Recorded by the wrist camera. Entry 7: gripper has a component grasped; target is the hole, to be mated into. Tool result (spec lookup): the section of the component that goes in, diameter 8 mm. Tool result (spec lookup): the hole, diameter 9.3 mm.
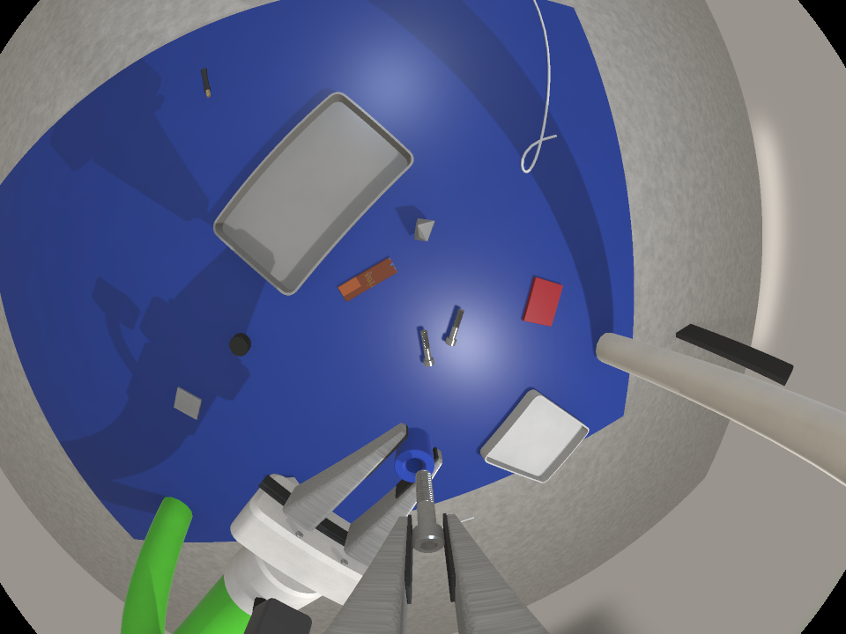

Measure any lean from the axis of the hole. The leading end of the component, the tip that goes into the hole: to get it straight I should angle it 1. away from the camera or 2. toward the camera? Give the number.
1
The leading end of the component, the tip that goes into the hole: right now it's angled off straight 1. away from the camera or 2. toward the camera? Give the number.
2
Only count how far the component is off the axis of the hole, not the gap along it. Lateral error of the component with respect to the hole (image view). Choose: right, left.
Right
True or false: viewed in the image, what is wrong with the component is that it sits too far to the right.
True
